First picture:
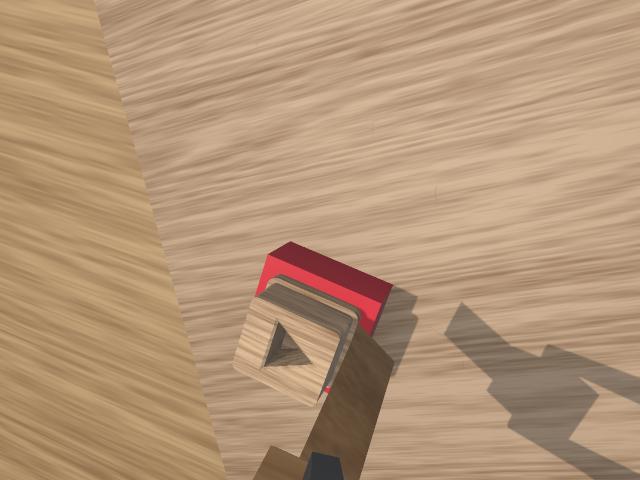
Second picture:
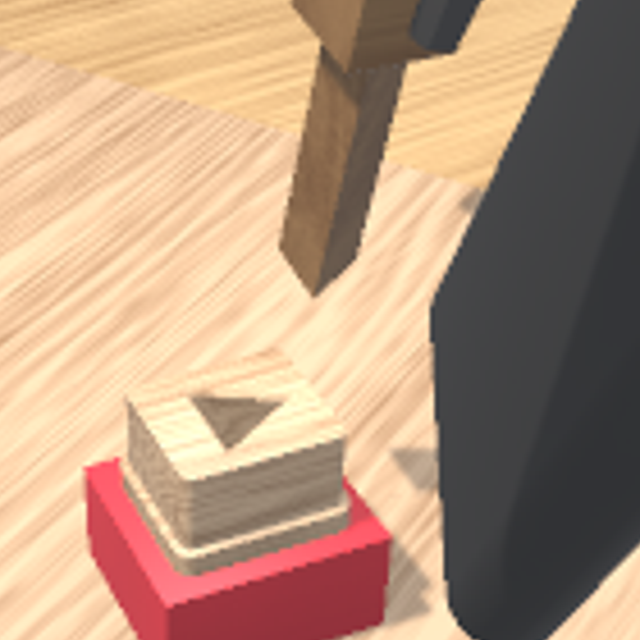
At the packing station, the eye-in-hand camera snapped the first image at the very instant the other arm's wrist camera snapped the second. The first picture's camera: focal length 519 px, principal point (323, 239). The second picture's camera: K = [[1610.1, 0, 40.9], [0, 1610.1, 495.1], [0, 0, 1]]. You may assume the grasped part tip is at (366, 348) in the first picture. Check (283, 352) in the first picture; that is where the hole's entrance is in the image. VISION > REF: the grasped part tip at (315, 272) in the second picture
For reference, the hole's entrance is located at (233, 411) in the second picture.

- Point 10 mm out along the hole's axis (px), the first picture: (273, 363)
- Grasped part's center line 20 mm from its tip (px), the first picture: (351, 388)
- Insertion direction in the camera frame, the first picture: [0.30, -0.21, 0.93]
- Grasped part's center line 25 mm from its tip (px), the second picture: (337, 177)
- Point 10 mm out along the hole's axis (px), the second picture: (234, 372)
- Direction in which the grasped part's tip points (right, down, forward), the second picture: [-0.05, 0.65, 0.76]
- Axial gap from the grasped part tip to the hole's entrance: 12.3 mm
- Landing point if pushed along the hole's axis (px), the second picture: (312, 320)
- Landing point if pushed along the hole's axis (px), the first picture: (375, 334)
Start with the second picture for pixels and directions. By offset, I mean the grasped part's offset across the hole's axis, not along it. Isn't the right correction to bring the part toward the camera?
Yes
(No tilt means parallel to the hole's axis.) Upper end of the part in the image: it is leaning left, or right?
right
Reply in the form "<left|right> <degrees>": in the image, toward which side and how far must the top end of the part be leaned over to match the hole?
left 8
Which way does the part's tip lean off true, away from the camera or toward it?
Away
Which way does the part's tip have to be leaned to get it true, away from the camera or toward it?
Toward
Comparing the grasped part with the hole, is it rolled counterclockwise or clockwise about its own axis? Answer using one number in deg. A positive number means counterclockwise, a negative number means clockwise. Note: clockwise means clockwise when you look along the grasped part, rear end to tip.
1
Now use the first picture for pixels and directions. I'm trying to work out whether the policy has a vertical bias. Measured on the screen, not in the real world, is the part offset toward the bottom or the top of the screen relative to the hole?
Top
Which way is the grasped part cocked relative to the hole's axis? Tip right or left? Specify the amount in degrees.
0°
